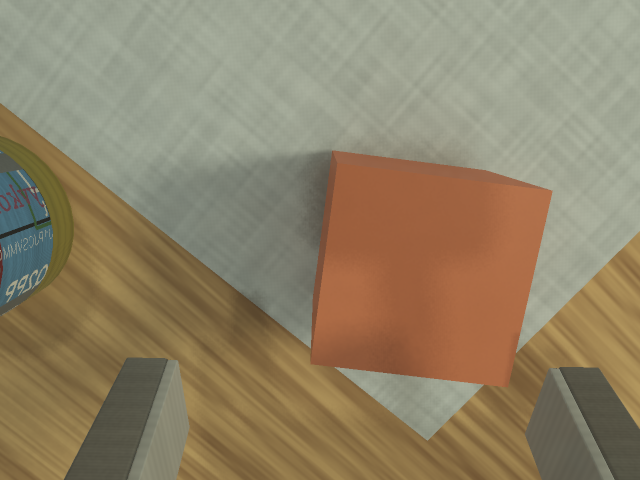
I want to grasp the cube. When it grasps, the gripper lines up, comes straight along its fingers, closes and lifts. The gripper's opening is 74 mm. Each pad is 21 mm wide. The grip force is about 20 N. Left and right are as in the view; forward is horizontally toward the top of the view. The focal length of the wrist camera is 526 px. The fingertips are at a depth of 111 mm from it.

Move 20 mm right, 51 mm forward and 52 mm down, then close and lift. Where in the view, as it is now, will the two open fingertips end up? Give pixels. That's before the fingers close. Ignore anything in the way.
[289, 139] and [549, 145]

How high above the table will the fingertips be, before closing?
28 mm

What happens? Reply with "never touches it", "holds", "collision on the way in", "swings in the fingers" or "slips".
holds

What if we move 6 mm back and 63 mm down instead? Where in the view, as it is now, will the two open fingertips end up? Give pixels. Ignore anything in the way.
[233, 312] and [457, 317]
